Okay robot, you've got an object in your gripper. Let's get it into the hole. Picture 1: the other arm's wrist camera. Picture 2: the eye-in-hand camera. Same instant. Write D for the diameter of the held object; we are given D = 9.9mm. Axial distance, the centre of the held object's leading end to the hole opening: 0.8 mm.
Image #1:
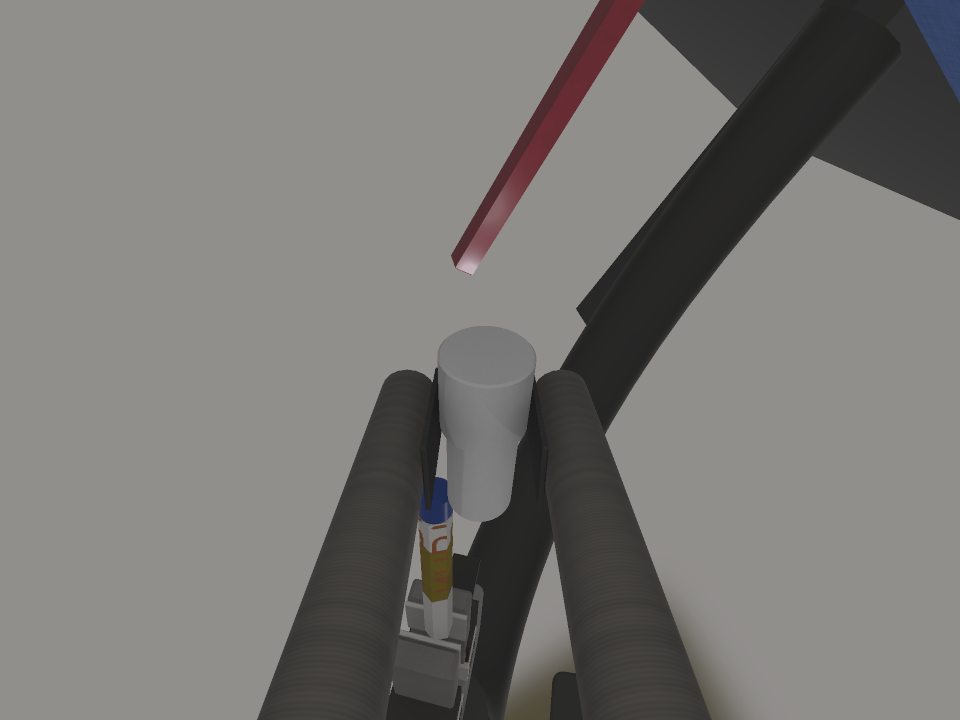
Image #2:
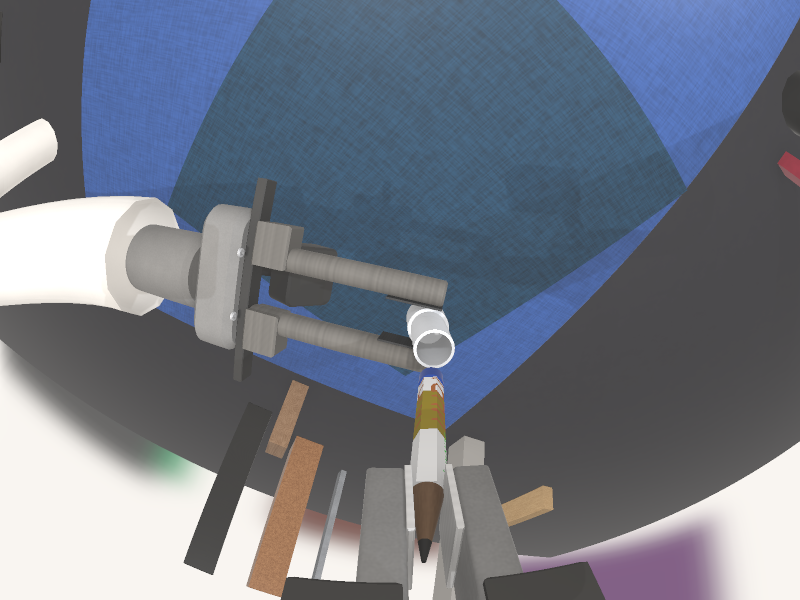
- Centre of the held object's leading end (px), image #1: (434, 488)
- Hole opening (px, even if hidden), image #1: (479, 492)
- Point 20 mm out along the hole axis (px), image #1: (477, 532)
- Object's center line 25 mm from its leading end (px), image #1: (436, 545)
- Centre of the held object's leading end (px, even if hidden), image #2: (431, 377)
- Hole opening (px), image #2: (434, 349)
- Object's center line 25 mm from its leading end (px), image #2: (430, 405)
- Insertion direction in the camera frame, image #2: [0.00, -0.24, 0.97]
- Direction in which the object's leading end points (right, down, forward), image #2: [0.10, -0.22, 0.97]
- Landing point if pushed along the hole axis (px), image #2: (430, 376)
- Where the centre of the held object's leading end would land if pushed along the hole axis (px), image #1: (434, 486)

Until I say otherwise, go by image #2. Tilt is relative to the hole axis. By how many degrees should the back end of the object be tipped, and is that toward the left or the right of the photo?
5°, toward the right.

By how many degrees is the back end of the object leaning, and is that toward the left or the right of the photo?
5°, toward the left.

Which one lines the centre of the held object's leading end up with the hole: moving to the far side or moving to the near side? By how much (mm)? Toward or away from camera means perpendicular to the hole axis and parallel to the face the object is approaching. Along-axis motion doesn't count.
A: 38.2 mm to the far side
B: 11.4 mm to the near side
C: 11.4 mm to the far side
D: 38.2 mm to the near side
B

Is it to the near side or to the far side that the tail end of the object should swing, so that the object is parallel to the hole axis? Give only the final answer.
Far side
